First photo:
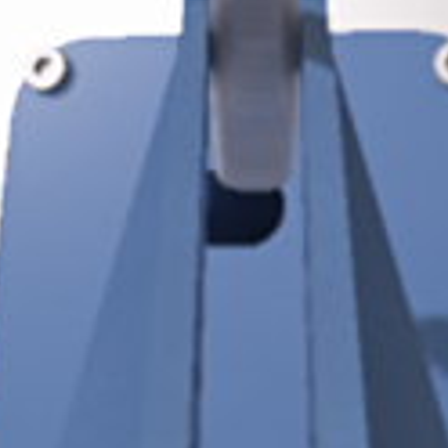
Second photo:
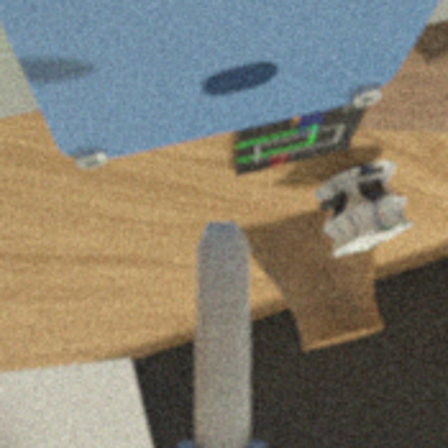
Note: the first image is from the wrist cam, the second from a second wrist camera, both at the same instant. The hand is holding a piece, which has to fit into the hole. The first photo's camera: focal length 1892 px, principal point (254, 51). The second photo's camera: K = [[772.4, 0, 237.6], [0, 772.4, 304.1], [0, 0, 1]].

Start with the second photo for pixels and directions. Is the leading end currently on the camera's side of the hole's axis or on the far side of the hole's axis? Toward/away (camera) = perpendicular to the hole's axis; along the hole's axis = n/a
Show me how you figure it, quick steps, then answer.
The second photo: leading end at (222, 223), hole at (239, 79)
The first photo: leading end at (254, 177), hole at (232, 207)
Let g be the gap along the axis, d the offset away from the second photo's camera, and s the offset to the right in the second photo
s ≈ -9.9 mm
In the second photo it looks 22.6 mm out along the axis: 0.92 g + 0.4 d + 0.01 s = 22.6
In the first photo it looks -4.6 mm across the axis (down is positive): -0.71 d + 0.71 s = -4.6
Solving: g = 26.2 mm, d = -3.4 mm
Final answer: Camera's side
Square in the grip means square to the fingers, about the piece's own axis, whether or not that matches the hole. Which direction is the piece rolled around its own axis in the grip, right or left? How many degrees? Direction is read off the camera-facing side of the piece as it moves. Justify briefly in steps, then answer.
Across its leading end, its midline runs from (207, 223) to (238, 223)
Square in the fingers, that would run from (207, 223) to (238, 223)
So it's rolled about 0°
Final answer: 0°
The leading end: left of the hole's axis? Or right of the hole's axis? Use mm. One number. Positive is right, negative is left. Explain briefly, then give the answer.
Leading end at (222, 223), hole at (239, 79)
Gap along the axis ≈ 26.2 mm
Pushed straight in, it lands at (185, 86)
Its miss has a component of 54.0 px left
Scale that way ≈ 5.48 px/mm
Offset = 54.0 / 5.48 = 9.9 mm
Final answer: -9.9
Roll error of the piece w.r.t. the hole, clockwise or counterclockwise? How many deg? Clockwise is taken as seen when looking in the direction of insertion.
4° counterclockwise
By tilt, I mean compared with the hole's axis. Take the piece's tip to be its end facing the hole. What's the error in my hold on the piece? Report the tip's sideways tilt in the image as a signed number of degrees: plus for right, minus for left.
15°
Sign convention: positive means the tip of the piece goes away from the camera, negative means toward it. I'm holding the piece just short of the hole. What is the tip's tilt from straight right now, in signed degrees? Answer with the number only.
-3
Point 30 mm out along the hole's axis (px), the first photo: (167, 154)
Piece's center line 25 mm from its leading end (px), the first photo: (254, 108)
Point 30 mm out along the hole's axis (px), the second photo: (283, 232)
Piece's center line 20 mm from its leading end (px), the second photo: (222, 336)
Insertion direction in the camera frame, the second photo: [-0.26, -0.96, 0.13]
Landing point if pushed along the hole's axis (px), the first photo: (304, 222)
